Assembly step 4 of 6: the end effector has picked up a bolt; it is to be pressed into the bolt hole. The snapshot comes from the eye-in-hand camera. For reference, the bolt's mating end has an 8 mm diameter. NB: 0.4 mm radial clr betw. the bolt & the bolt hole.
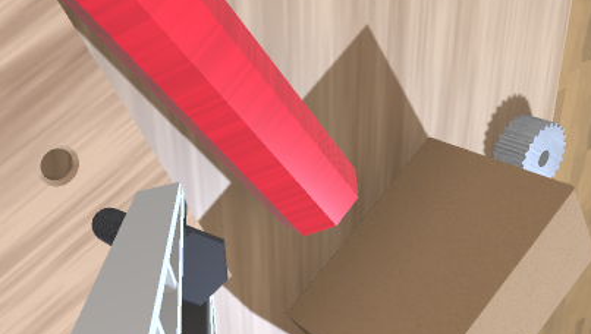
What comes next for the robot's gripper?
Tilt the bolt's back end 5 deg right and 14 deg down in the image, pivoting on its tip. Shift the bolt 0.7 mm right and 4.0 mm up in the image. Then slide it straight in.
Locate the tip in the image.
(108, 224)
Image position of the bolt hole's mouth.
(58, 165)
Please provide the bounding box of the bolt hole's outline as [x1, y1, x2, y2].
[42, 149, 74, 181]
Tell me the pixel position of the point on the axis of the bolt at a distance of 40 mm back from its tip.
(180, 260)
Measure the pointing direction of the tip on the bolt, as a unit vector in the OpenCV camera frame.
[-0.46, -0.11, 0.88]
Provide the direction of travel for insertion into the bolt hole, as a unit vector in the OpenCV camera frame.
[-0.56, -0.33, 0.76]
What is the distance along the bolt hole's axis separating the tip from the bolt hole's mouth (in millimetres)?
30.6 mm
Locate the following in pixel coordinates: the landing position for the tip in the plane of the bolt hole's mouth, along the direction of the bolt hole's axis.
(57, 180)
